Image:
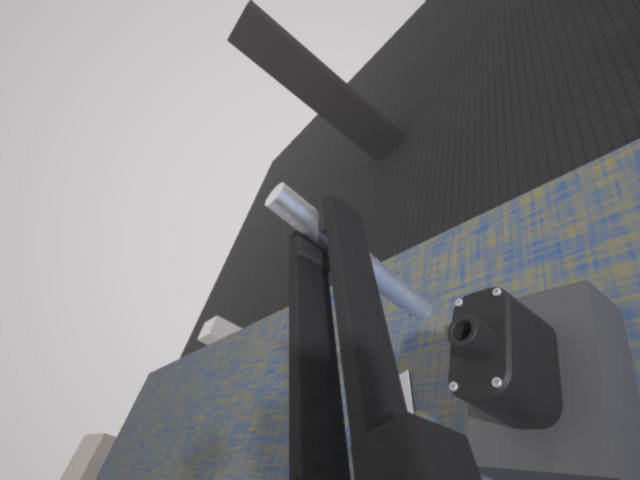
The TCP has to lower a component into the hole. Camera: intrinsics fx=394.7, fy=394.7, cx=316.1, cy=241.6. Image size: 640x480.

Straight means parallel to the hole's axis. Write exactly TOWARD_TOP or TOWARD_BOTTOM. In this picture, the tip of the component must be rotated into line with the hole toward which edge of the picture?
TOWARD_TOP
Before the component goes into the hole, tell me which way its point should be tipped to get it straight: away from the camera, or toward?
Toward
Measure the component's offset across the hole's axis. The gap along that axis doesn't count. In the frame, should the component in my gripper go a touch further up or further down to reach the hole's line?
up
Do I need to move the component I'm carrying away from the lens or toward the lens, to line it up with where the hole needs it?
I need to move it away from the lens.
